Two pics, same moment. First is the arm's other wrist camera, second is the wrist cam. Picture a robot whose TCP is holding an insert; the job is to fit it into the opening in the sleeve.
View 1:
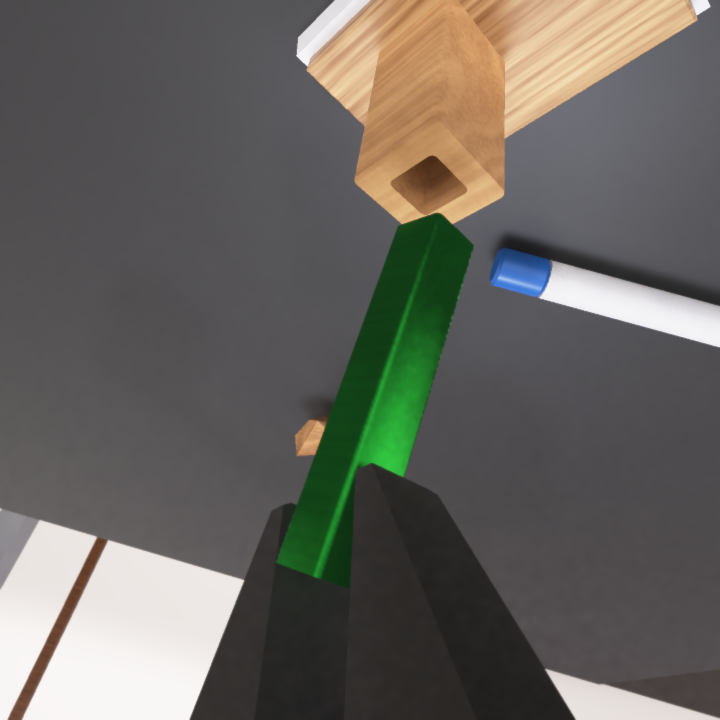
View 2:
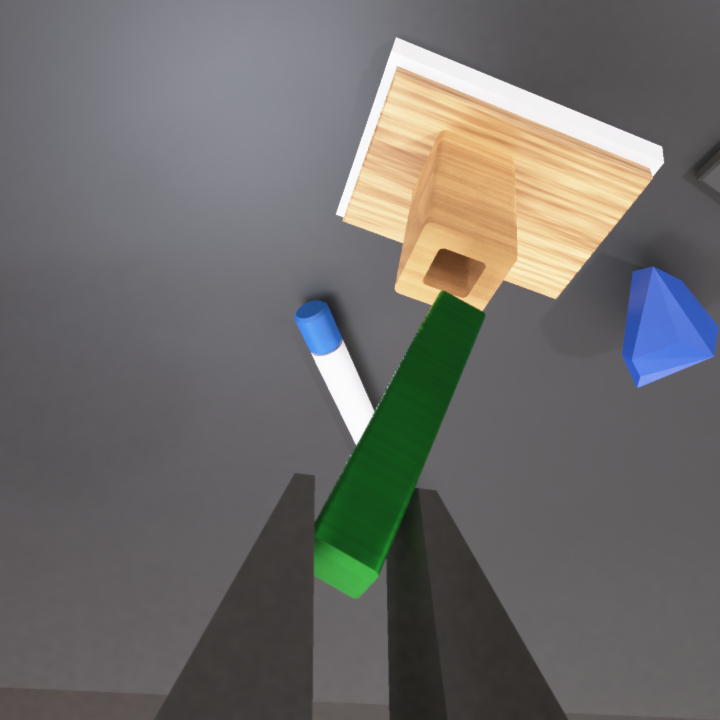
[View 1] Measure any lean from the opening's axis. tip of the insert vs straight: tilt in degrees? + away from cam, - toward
-9°
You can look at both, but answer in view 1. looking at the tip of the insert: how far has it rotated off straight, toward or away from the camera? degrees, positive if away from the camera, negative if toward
-9°
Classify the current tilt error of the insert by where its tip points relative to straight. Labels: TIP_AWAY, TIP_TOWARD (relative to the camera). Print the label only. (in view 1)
TIP_TOWARD
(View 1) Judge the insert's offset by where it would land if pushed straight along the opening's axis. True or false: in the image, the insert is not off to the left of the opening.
True
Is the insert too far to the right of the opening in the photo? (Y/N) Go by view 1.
Y
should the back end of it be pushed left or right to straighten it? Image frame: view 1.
right
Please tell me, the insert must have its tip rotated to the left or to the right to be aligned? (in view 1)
To the left.
